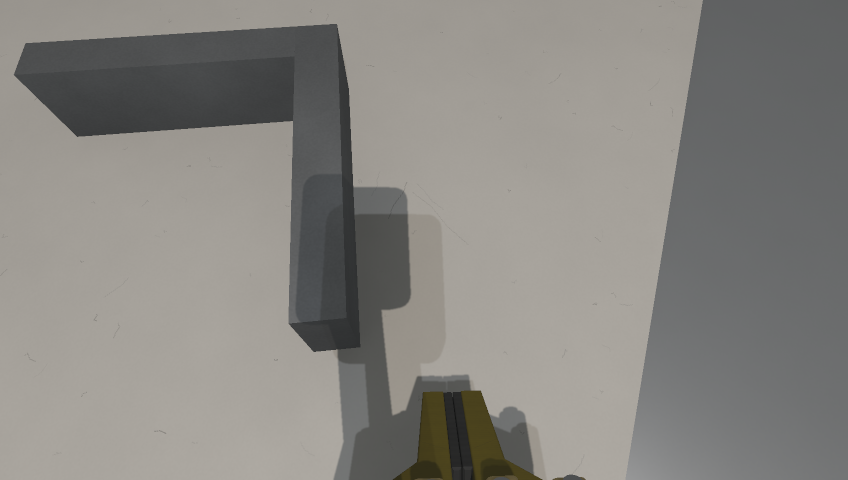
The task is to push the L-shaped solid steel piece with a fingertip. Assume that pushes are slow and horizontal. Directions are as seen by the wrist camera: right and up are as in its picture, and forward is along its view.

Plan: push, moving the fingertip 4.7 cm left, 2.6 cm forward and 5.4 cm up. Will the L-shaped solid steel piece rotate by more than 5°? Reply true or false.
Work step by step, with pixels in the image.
The push goes from (451, 409) to (309, 223).
In the image, it goes mostly up.
The center of mass is at (255, 132). Projected to the push's height, it's at (259, 140).
The push's line passes left of the center of mass.
Pushing up, left of the center of mass, turns it clockwise.
Answer: true
